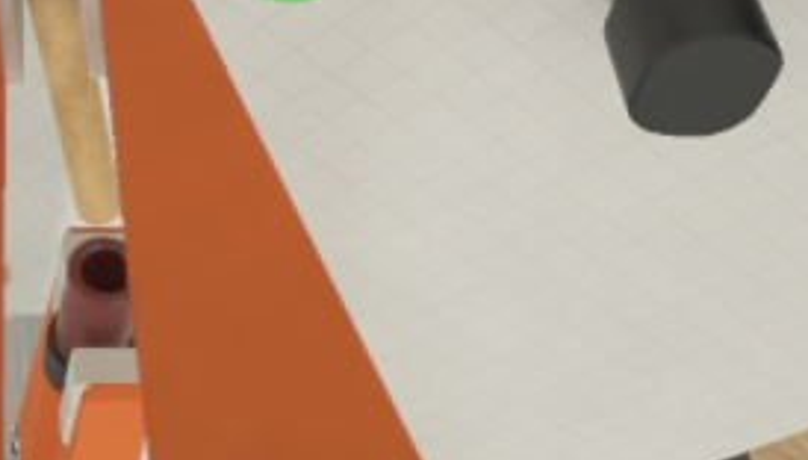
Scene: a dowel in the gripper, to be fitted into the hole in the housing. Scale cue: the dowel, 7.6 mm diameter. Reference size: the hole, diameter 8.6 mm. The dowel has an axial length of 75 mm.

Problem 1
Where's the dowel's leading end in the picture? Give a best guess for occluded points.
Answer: (98, 205)

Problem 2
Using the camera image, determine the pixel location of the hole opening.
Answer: (106, 268)

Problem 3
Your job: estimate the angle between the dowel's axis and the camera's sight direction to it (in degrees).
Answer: 33

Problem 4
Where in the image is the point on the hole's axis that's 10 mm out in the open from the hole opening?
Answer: (113, 236)

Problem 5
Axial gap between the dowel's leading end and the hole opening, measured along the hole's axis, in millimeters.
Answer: 13 mm

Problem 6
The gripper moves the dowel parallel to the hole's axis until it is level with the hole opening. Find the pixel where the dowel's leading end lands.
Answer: (90, 247)

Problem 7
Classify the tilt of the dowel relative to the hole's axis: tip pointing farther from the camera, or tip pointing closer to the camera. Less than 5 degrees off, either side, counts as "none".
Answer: none

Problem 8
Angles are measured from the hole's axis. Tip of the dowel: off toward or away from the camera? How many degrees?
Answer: Away, 4°

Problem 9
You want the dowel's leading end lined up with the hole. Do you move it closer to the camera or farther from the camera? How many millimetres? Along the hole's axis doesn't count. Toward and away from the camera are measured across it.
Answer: 4 mm closer

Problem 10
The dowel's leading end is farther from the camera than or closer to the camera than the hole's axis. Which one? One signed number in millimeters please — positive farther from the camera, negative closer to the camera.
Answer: 4

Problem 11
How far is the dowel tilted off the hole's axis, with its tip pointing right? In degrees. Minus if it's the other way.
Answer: 12

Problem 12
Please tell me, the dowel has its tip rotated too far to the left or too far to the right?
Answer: Too far to the right.

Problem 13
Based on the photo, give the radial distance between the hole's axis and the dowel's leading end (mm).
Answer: 5
